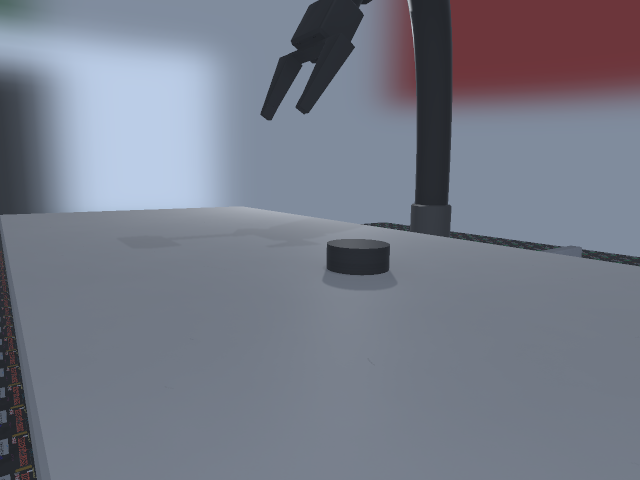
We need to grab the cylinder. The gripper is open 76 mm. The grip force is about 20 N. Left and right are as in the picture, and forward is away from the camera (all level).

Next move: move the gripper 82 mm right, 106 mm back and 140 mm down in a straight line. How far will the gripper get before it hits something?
About 178 mm
